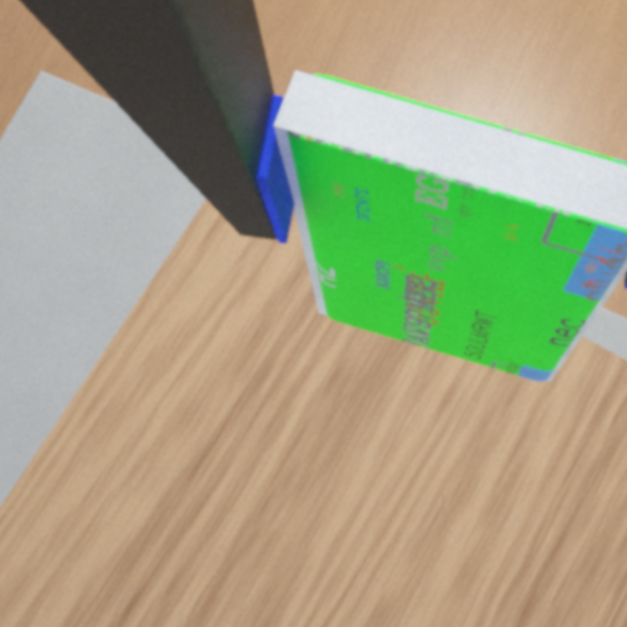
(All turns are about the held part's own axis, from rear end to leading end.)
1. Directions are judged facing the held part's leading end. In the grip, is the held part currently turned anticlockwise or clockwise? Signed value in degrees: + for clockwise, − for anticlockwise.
-9

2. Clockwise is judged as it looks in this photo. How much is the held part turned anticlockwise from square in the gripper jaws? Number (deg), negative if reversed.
-9

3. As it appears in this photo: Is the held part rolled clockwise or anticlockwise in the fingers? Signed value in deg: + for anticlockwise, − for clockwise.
-9
